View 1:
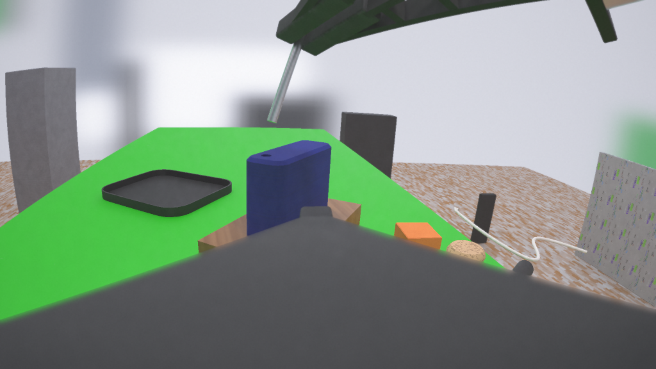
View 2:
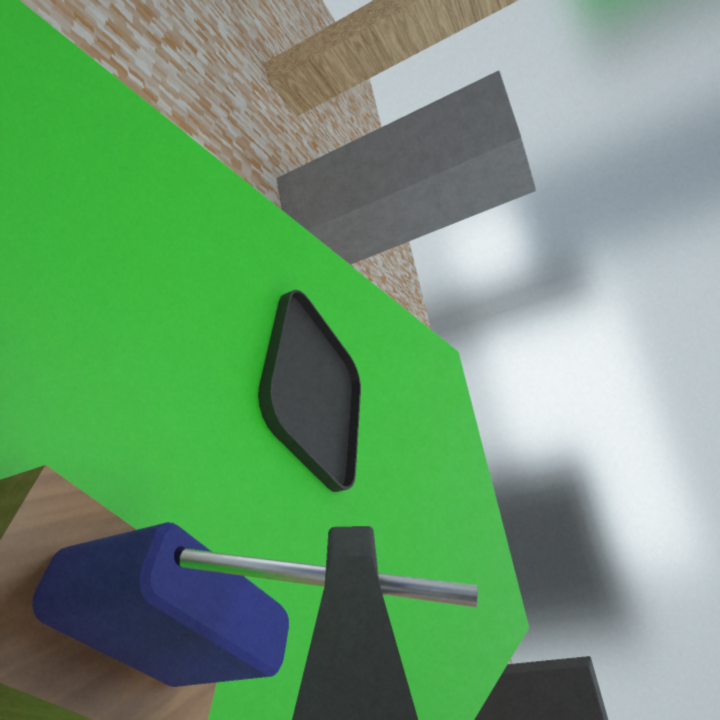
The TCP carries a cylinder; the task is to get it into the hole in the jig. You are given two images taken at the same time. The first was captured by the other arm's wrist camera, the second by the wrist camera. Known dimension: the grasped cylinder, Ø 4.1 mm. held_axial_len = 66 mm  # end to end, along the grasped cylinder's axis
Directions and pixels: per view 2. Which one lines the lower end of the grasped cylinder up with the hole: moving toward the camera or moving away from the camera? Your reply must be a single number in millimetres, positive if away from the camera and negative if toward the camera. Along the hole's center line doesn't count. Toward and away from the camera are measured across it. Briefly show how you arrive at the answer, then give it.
View 2: tip at [184, 558], hole at [180, 556]
View 1: tip at [271, 121], hole at [266, 155]
Let g be the gap along the axis, d the offset away from view 2's camera, and s the offset downward in view 2
s ≈ 0.7 mm
In view 2 it looks 0.8 mm out along the axis: 0.74 g + 0.67 d = 0.8
In view 1 it looks 14.4 mm out along the axis: 0.98 g + 0.21 d + 0.01 s = 14.4
Solving: g = 18.9 mm, d = -19.7 mm
Answer: 19.7
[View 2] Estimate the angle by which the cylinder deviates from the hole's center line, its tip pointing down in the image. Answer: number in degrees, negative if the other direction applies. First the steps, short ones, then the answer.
Tip at [184, 558]
50 mm back along its center line: [399, 586]
If it were straight, that would be at [381, 516]
The difference has a component of 74.8 px down in the image
At about 5.22 px/mm, that's 74.8 / 5.22 = 14.3 mm
Its tail end leans asin(14.3 / 50) = 17° that way, so its tip points up in the image
Answer: -17
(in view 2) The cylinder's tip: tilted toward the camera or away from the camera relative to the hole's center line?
toward
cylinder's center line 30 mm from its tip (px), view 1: [293, 56]
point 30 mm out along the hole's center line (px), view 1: [268, 93]
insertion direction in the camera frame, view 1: [-0.06, 0.96, 0.28]
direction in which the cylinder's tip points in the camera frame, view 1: [-0.30, 0.95, 0.04]
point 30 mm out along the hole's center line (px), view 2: [272, 536]
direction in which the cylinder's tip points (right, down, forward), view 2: [-0.97, -0.03, 0.25]
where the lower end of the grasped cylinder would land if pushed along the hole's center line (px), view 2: [124, 570]
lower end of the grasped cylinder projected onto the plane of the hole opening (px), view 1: [270, 164]
